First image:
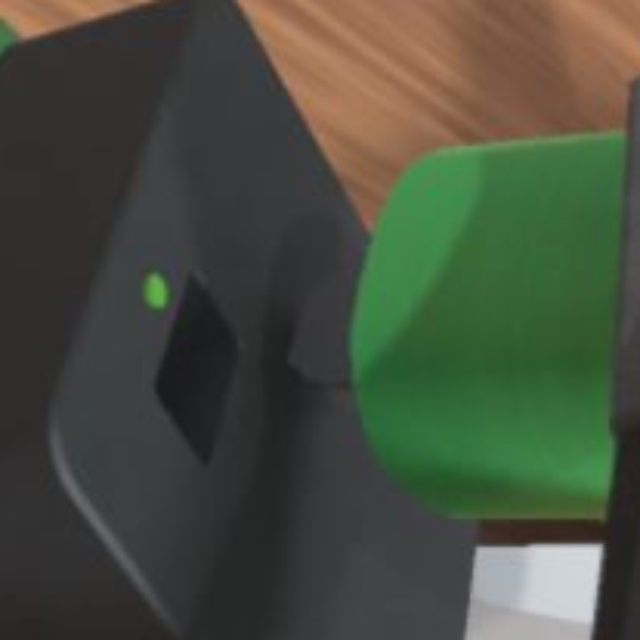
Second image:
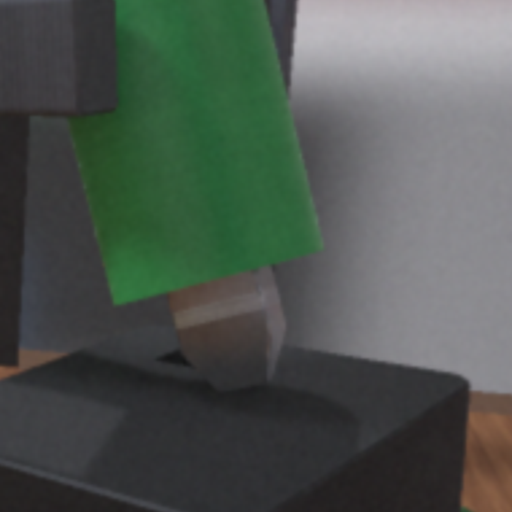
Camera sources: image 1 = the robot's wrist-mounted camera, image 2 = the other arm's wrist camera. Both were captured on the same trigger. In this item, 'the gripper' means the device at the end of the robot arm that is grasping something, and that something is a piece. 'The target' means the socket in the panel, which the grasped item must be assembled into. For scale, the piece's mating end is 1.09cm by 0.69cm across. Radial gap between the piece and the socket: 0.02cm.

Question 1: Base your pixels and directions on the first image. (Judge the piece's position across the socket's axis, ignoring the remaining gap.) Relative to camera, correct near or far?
Near
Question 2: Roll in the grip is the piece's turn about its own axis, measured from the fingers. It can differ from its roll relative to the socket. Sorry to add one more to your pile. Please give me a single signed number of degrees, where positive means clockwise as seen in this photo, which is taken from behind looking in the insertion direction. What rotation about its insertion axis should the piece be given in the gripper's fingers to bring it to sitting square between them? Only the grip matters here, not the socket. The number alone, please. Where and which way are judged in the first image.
18
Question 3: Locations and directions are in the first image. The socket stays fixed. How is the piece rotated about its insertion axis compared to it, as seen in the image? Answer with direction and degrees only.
counterclockwise 17 degrees
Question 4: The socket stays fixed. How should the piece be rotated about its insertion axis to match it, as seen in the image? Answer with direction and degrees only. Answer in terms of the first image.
clockwise 17 degrees
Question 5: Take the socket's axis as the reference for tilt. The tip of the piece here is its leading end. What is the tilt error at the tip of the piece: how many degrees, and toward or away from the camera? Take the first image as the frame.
16° away from the camera
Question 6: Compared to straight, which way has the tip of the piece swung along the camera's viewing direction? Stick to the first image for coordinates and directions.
Away from the camera
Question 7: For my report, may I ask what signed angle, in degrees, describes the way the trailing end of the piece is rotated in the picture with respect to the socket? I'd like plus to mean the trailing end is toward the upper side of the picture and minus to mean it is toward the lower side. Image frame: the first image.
-9°
